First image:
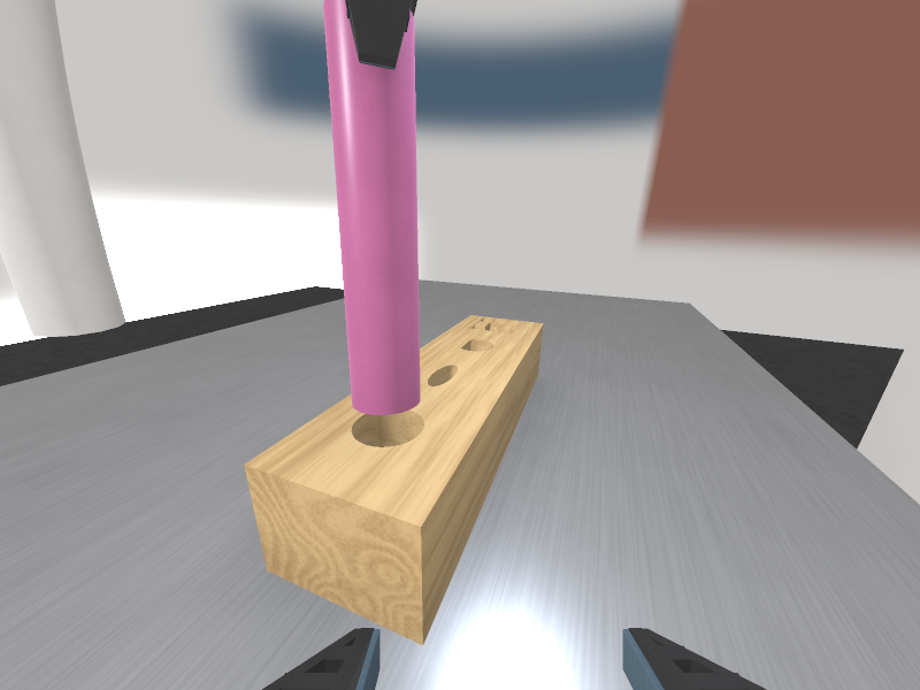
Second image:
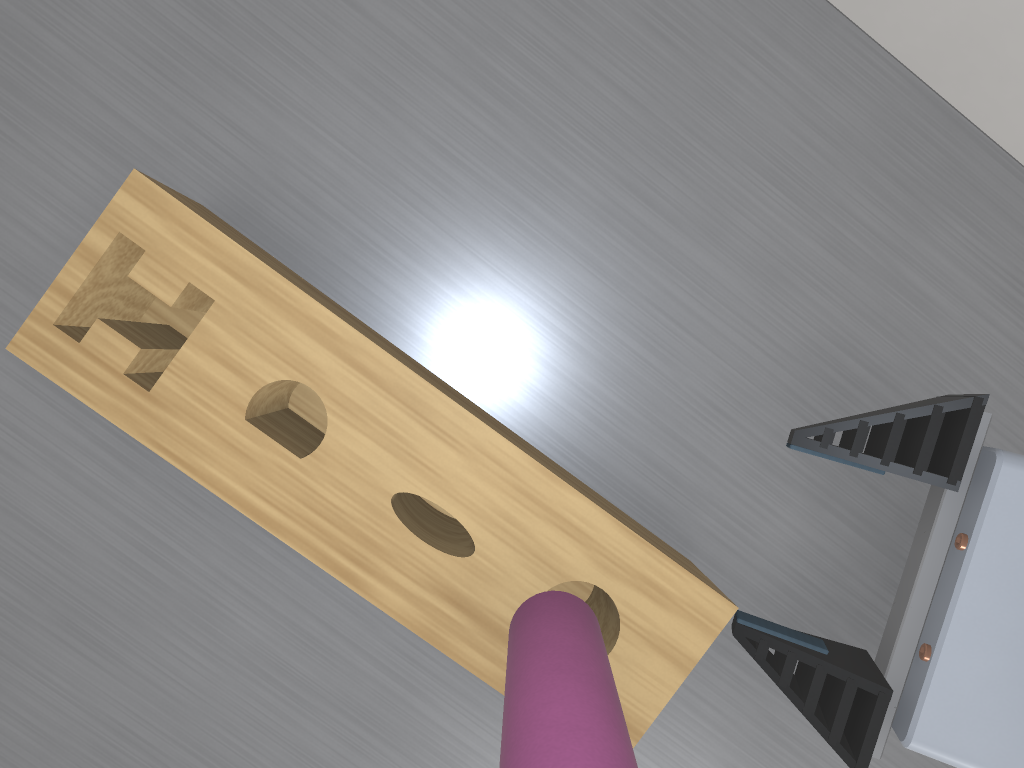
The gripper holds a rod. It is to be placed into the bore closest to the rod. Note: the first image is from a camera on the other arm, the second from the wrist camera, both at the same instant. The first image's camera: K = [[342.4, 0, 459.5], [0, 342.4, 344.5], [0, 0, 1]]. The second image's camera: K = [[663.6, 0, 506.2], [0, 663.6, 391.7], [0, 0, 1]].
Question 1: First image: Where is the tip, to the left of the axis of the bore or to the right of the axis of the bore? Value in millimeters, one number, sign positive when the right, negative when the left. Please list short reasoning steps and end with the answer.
Tip at x=386, y=400, bore at x=388, y=425
Gap along the axis ≈ 7.1 mm
Pushed straight in, it lands at x=387, y=416
Its miss has a component of 0.4 px to the left
Scale that way ≈ 2.67 px/mm
Offset = 0.4 / 2.67 = 0.1 mm
So: -0.1
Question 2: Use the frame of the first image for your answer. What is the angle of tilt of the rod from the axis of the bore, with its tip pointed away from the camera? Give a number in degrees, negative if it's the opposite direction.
-4
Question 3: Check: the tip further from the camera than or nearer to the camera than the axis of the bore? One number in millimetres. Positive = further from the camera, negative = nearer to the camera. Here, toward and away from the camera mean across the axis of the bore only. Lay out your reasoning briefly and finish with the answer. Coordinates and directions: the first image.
The first image: tip at x=386, y=400, bore at x=388, y=425
The second image: tip at x=554, y=635, bore at x=575, y=625
Let g be the gap along the axis, d the offset away from the first image's camera, and s the offset to the right in the first image
s ≈ -0.2 mm
In the first image it looks 9.6 mm out along the axis: 0.85 g + 0.53 d = 9.6
In the second image it looks -6.3 mm across the axis (right is positive): -0.93 d + 0.37 s = -6.3
Solving: g = 7.1 mm, d = 6.7 mm
So: 6.7
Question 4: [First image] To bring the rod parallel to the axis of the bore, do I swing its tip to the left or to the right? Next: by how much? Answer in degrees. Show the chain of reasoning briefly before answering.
Tip at x=386, y=400
50 mm back along its center line: x=381, y=267
If it were straight, that would be at x=380, y=268
The difference has a component of 1.0 px to the right
At about 2.98 px/mm, that's 1.0 / 2.98 = 0.3 mm
Its rear end leans asin(0.3 / 50) = 0° that way
So: 0°
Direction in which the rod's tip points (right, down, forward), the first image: [-0.01, 0.97, 0.26]
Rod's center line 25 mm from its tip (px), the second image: x=558, y=678
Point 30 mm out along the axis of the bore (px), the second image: x=592, y=675
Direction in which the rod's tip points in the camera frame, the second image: [0.03, -0.05, 1.00]
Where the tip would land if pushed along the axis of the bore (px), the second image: x=551, y=625
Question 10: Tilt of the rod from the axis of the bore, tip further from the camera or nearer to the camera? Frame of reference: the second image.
Further
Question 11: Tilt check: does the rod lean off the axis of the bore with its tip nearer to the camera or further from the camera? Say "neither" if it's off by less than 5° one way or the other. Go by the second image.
neither
